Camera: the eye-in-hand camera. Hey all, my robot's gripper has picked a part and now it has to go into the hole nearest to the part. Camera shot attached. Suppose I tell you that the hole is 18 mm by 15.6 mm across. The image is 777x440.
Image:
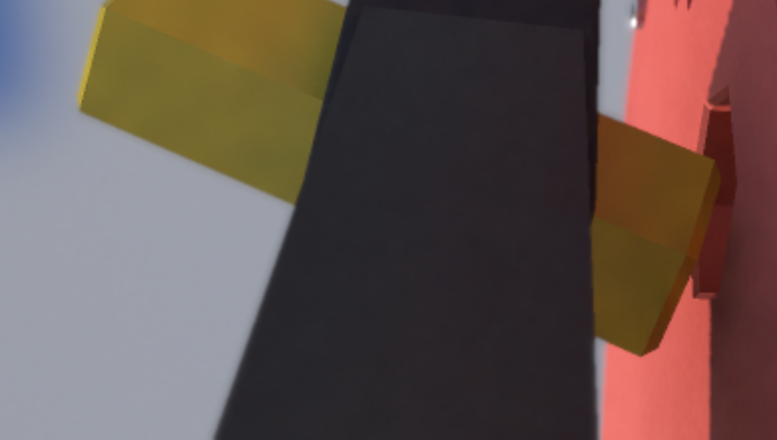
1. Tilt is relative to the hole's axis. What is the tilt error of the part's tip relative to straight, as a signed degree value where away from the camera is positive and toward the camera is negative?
-5°

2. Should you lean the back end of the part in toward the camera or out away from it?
toward

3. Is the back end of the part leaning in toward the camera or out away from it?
away

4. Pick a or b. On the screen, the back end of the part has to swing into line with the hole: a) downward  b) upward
a

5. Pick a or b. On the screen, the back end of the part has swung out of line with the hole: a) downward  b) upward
b

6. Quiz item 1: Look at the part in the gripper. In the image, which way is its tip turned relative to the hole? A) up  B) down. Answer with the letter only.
B

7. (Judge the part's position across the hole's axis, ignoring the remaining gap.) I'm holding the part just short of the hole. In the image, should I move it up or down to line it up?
up

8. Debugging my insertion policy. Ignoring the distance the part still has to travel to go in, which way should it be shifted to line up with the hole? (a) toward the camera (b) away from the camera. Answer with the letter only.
b
